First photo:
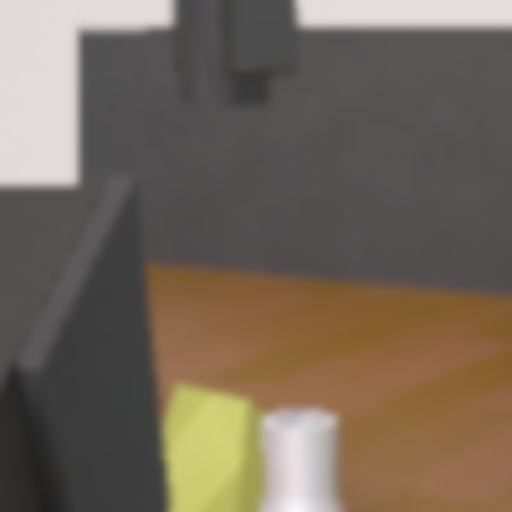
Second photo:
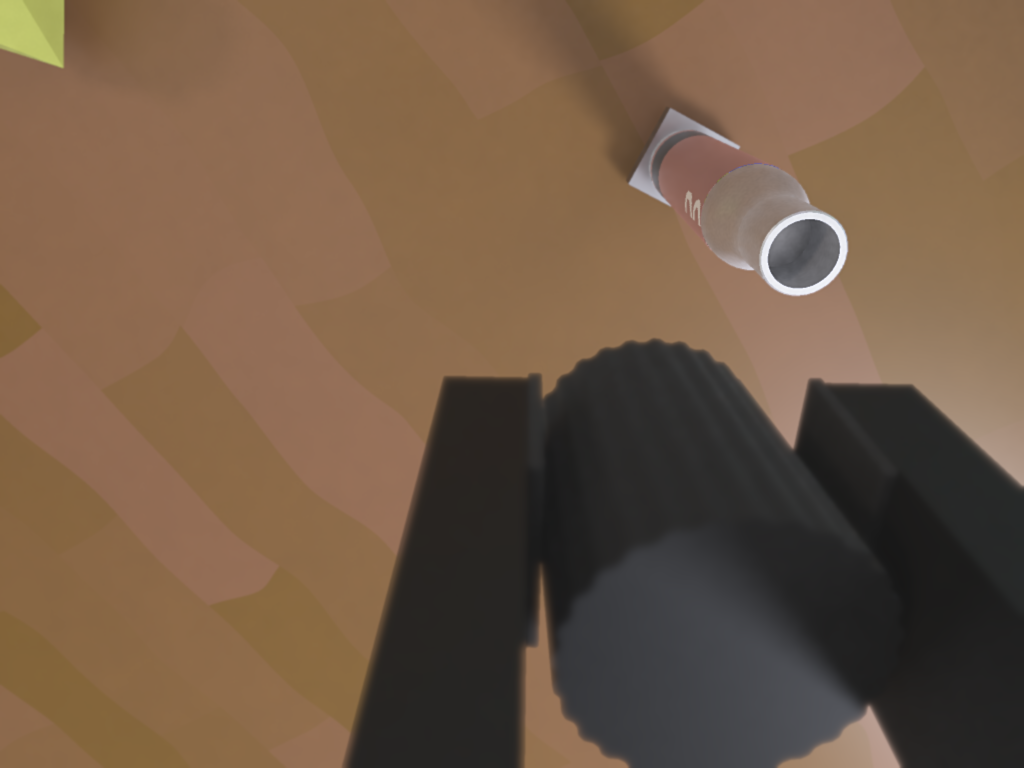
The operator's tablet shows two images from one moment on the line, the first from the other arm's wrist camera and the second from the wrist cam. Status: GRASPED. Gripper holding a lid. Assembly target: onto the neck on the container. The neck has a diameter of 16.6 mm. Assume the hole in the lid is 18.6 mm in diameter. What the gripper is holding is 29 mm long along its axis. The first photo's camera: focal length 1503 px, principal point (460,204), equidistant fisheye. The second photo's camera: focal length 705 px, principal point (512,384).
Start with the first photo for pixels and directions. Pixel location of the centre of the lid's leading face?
(223,102)
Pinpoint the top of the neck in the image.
(300,419)
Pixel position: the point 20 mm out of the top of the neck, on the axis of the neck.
(299,334)
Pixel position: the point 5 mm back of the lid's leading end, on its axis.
(223,82)
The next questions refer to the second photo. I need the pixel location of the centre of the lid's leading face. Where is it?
(642,443)
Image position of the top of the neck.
(803,254)
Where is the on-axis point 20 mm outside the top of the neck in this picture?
(845,285)
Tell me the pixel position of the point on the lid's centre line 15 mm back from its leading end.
(677,533)
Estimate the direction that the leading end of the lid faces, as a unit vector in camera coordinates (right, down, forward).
[-0.02, -0.42, 0.91]
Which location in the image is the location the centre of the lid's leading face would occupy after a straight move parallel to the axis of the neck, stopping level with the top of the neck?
(590,259)
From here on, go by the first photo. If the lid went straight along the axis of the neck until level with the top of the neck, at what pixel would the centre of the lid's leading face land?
(225,385)
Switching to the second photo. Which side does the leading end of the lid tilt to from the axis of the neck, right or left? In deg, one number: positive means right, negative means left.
-2.9
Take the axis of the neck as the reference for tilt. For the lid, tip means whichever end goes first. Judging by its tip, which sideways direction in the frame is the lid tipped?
Left
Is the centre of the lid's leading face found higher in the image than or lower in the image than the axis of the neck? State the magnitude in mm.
lower, 1.2 mm
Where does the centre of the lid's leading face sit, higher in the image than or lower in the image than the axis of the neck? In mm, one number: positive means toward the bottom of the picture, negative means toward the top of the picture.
1.2
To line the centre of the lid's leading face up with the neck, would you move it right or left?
right
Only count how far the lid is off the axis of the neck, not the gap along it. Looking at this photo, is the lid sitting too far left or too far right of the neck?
It's sitting too far left.
